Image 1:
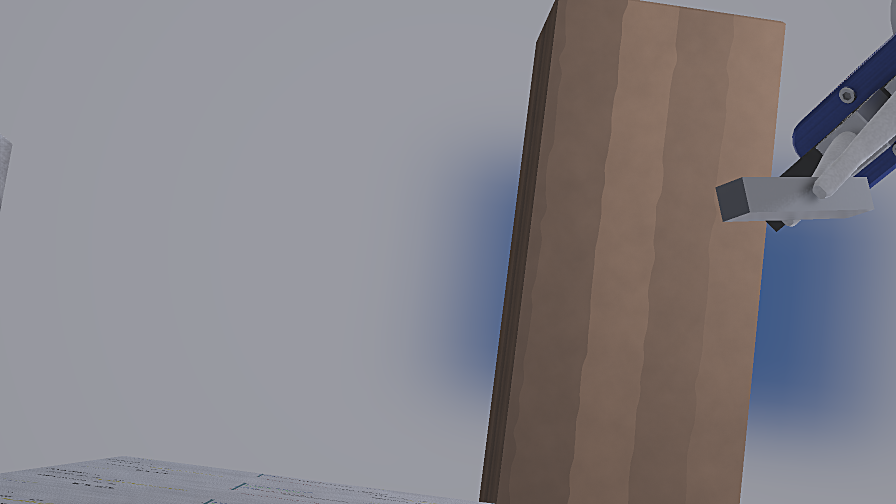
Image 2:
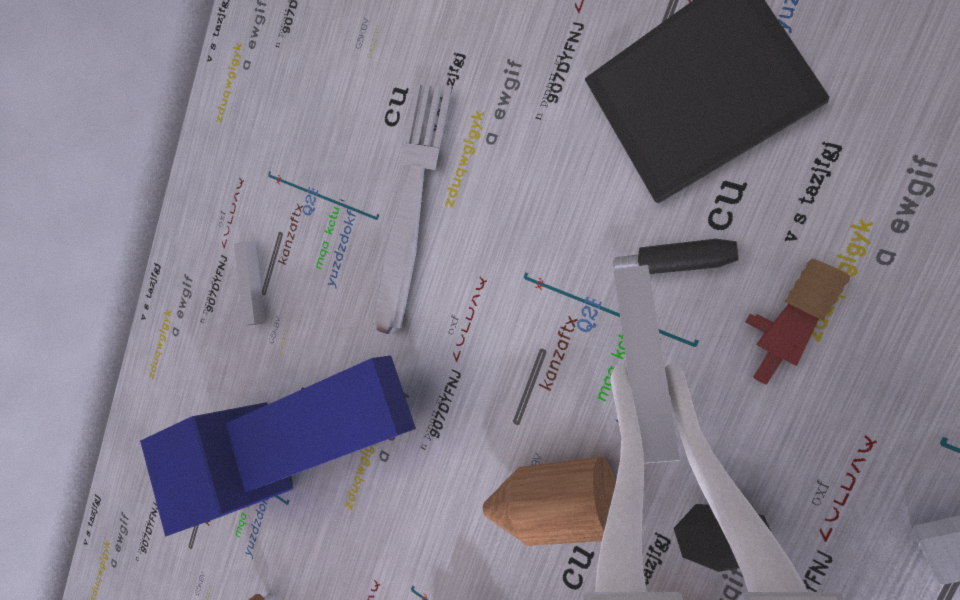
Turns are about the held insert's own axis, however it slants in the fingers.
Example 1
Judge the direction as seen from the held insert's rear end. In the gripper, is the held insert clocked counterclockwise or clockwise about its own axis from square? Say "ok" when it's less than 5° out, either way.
counterclockwise
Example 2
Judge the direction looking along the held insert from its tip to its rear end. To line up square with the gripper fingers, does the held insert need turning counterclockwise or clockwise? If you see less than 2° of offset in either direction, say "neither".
counterclockwise
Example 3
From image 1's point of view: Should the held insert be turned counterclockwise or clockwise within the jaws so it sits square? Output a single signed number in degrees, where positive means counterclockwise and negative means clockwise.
17
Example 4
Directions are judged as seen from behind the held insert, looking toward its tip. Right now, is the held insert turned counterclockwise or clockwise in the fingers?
counterclockwise
